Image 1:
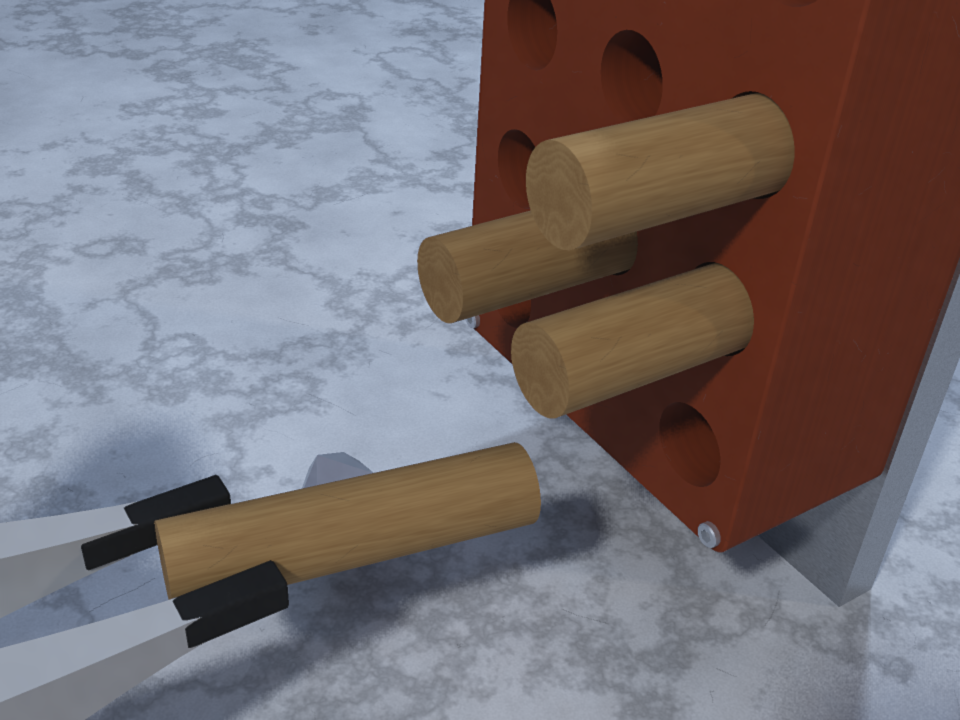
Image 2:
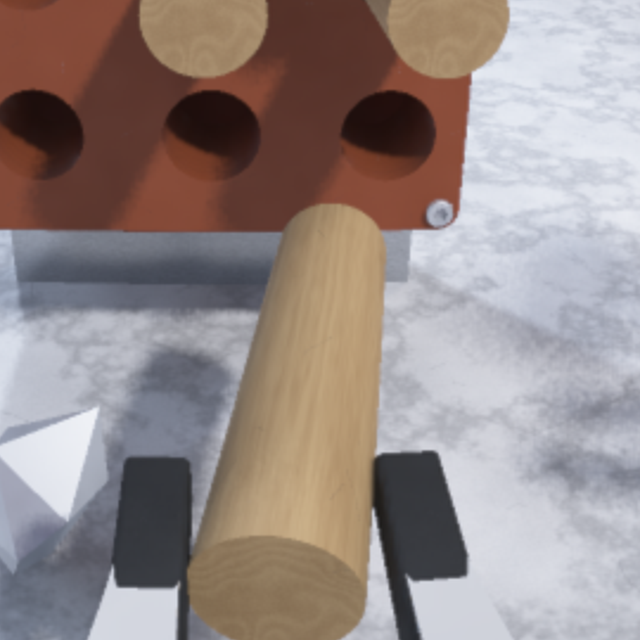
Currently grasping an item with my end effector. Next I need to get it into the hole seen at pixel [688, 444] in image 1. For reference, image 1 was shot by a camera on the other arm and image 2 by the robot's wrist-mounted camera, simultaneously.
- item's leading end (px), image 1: (522, 483)
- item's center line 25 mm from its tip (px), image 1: (432, 504)
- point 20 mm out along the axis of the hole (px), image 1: (629, 469)
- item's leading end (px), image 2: (332, 252)
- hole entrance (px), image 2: (388, 136)
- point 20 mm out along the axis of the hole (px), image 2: (402, 169)
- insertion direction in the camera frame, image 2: [-0.07, -0.32, 0.95]
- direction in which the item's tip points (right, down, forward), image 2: [0.10, -0.30, 0.95]
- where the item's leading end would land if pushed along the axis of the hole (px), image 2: (315, 172)
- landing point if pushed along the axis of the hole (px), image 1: (642, 435)

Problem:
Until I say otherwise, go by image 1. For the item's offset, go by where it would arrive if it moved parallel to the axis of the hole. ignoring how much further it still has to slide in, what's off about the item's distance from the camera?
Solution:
it's too far

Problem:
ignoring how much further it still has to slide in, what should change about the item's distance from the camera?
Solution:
make it closer

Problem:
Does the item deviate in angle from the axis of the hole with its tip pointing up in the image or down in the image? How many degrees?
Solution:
8° down

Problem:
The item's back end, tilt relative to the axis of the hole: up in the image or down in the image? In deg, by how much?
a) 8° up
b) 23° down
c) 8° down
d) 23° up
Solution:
a

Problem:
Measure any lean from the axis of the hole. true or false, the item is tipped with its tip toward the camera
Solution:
true
